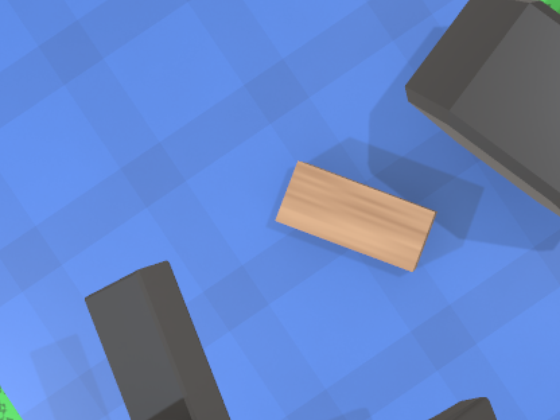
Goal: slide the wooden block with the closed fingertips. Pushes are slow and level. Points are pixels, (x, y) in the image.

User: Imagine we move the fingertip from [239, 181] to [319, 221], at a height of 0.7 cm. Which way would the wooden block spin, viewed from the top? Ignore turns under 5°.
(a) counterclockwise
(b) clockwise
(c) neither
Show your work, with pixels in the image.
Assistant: In the image, it goes mostly right.
The center of mass is at [358, 216].
The push's line passes below the center of mass.
Pushing right, below the center of mass, turns it counterclockwise.
Answer: a
